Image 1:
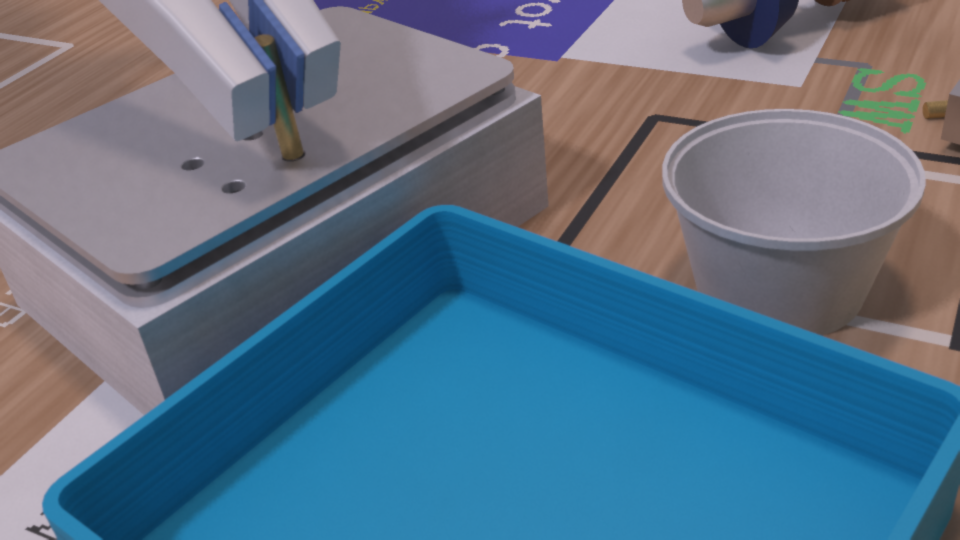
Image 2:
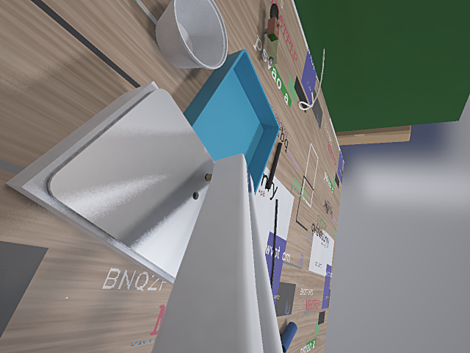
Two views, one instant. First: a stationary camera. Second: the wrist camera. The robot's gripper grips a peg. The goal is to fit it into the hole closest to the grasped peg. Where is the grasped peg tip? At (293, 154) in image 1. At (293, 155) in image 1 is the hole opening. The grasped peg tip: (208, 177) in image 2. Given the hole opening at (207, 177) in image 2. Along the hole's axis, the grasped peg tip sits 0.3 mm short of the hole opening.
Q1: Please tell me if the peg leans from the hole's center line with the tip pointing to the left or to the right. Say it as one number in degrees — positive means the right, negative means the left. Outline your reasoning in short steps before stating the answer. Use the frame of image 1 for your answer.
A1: Tip at (293, 154)
20 mm back along its center line: (270, 71)
If it were straight, that would be at (272, 66)
The difference has a component of 2.9 px to the left
At about 5.11 px/mm, that's 2.9 / 5.11 = 0.6 mm
Its back end leans asin(0.6 / 20) = 2° that way, so its tip points to the right
=> 2

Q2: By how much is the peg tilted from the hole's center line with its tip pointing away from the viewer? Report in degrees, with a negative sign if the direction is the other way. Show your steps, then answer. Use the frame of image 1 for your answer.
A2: If it were straight, the peg would be seen about 62° from end-on
It's seen about 57° from end-on
Its back end leans 62 - 57 = 5° toward the viewer, so its tip points away from the viewer
=> 5

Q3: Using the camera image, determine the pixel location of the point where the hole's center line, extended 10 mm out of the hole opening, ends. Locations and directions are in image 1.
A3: (283, 112)

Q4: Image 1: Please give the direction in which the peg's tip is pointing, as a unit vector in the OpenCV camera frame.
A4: [0.10, 0.74, 0.66]

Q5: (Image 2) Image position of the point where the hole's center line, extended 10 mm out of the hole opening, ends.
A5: (219, 177)

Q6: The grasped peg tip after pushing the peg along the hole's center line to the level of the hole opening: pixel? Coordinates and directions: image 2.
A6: (207, 177)

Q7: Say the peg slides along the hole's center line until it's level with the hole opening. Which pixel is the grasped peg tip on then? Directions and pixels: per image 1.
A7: (293, 155)
